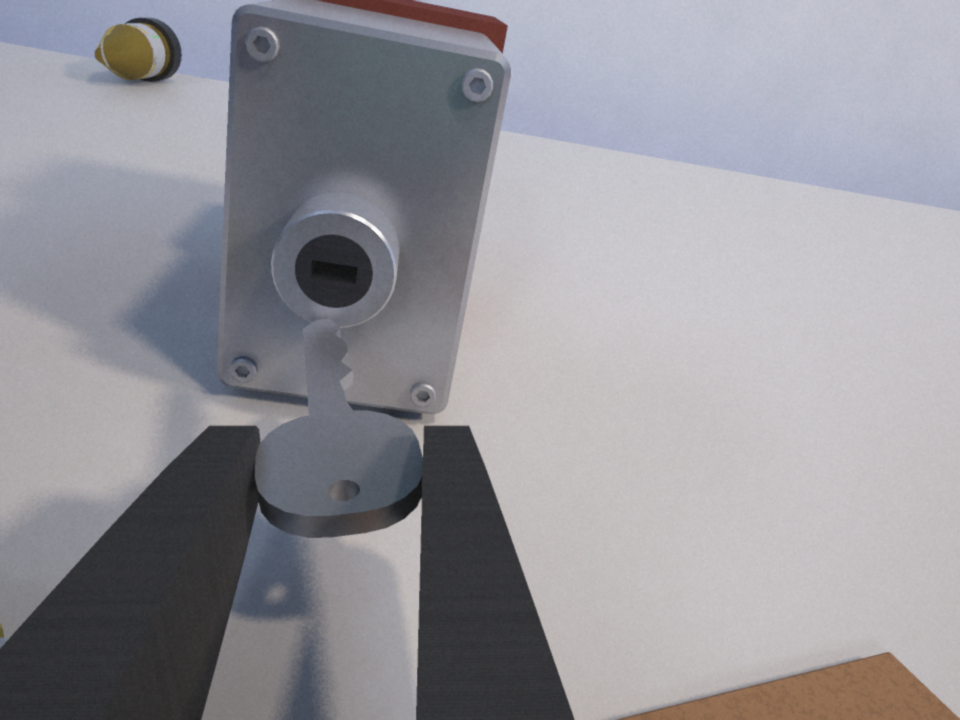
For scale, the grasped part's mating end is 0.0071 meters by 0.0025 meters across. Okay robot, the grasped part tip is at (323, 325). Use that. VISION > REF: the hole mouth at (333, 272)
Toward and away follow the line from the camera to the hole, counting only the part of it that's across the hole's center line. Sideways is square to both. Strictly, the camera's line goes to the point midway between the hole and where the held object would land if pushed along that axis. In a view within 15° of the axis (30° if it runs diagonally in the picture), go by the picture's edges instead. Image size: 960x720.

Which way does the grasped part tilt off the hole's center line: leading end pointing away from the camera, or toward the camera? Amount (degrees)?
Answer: 1° toward
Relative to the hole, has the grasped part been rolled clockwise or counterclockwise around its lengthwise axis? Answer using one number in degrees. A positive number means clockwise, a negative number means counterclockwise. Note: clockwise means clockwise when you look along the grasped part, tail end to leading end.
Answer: -9
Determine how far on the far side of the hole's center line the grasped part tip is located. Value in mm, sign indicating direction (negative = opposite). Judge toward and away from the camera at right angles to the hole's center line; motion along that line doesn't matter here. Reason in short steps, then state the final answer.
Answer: Leading end at (323, 325), hole at (333, 272)
Gap along the axis ≈ 0.4 mm
Pushed straight in, it lands at (323, 324)
Its miss has a component of 53.0 px away from the camera
Scale that way ≈ 5.35 px/mm
Offset = 53.0 / 5.35 = 9.9 mm
Answer: +9.9
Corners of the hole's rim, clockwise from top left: (311, 259), (357, 267), (355, 283), (310, 276)
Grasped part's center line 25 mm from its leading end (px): (333, 405)
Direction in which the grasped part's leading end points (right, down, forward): [-0.22, -0.52, 0.83]
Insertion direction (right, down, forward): [-0.05, -0.45, 0.89]
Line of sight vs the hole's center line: 21°
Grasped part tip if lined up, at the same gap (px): (333, 272)
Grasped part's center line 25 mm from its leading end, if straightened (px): (302, 394)
